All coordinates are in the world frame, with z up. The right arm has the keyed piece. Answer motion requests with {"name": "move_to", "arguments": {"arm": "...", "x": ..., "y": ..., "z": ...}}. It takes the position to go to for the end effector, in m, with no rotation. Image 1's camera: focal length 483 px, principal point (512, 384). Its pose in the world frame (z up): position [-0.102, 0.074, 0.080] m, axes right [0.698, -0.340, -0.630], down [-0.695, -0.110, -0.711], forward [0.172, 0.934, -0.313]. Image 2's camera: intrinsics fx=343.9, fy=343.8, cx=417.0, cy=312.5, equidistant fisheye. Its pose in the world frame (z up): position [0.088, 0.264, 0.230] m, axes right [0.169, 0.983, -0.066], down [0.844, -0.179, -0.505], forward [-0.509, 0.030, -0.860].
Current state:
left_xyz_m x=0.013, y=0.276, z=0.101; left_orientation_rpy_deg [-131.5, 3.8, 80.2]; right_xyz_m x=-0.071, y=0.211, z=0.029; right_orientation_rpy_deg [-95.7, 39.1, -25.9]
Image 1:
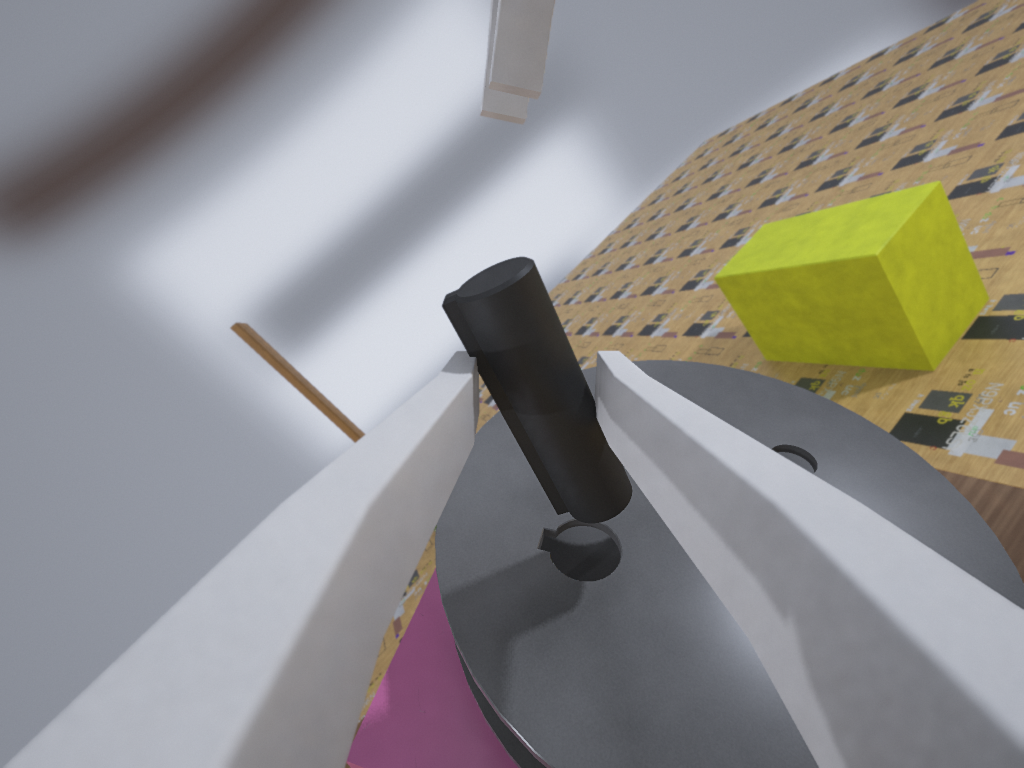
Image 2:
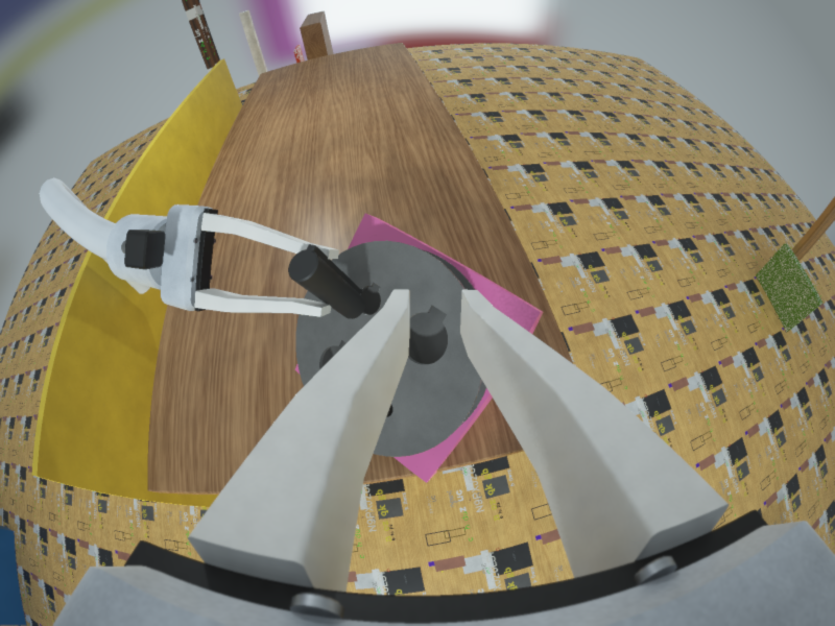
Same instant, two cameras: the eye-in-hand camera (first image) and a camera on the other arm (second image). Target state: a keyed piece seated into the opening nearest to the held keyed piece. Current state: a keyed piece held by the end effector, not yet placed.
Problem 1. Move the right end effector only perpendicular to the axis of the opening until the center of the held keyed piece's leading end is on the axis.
{"name": "move_to", "arguments": {"arm": "right", "x": -0.076, "y": 0.211, "z": 0.031}}
